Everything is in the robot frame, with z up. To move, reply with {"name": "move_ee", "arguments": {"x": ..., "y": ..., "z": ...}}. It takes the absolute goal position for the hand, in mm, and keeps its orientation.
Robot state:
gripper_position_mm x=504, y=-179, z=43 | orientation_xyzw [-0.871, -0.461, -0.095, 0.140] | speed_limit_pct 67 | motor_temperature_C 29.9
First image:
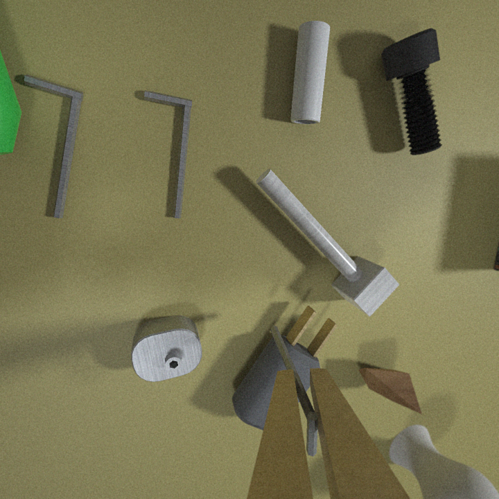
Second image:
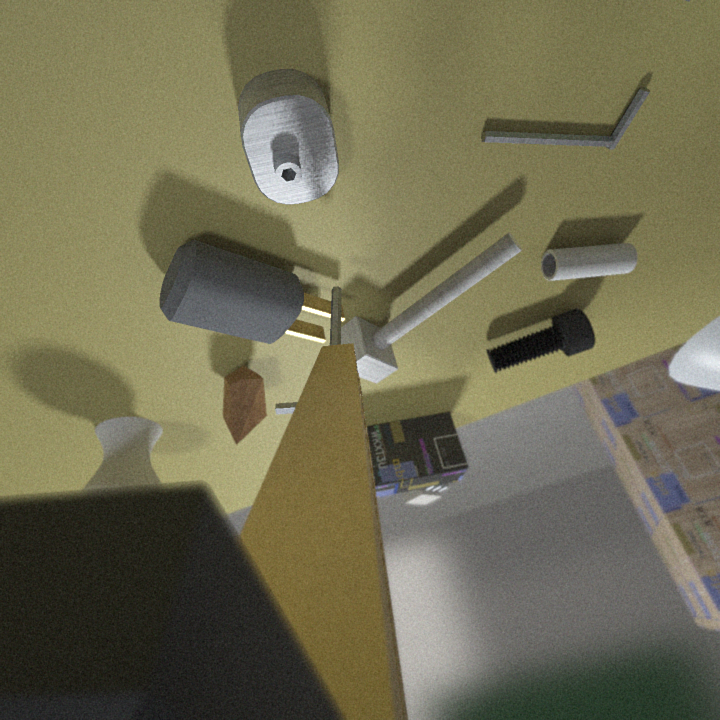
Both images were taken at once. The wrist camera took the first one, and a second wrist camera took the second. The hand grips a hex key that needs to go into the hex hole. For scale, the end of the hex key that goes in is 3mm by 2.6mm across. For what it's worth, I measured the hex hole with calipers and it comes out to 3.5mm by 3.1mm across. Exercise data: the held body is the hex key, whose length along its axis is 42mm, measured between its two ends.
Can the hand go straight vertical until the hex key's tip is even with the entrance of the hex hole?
{"name": "move_ee", "arguments": {"x": 504, "y": -179, "z": 43}}
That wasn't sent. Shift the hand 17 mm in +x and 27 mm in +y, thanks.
{"name": "move_ee", "arguments": {"x": 521, "y": -152, "z": 43}}
